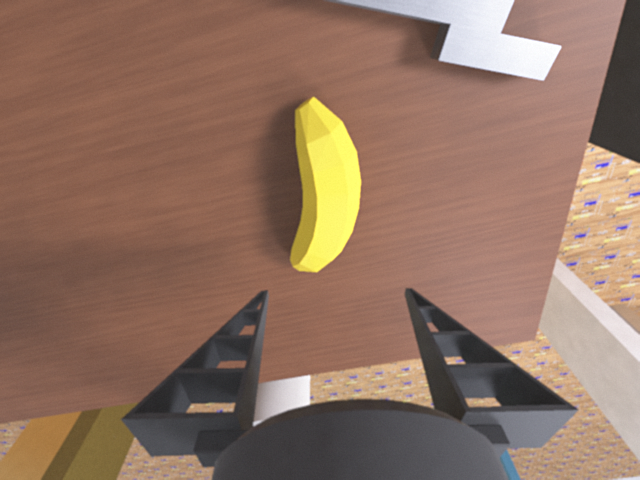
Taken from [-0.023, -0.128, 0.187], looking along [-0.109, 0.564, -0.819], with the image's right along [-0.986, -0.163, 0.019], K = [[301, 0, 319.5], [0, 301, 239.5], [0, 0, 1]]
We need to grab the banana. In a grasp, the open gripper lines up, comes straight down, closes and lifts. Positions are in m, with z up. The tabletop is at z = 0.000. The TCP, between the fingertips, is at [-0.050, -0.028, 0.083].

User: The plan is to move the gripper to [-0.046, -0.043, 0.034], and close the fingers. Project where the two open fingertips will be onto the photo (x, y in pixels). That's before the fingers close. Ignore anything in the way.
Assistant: [273, 213] and [386, 212]

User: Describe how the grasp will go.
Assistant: The fingers miss it, and close on air.
